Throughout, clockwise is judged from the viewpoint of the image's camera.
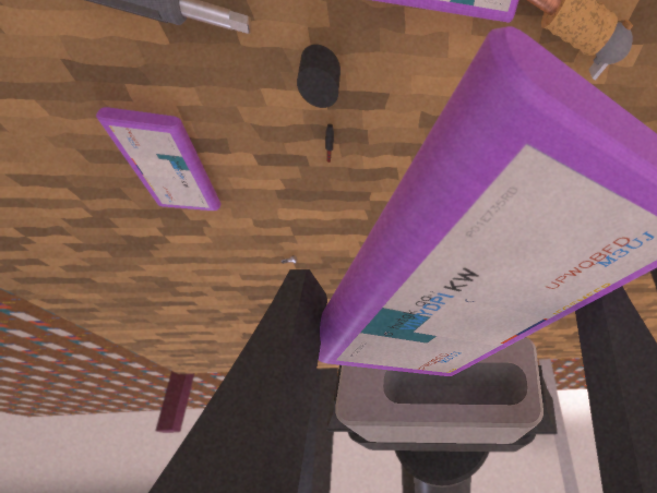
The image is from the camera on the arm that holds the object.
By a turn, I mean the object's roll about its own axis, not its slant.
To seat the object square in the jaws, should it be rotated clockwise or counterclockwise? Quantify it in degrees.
Clockwise, 6°
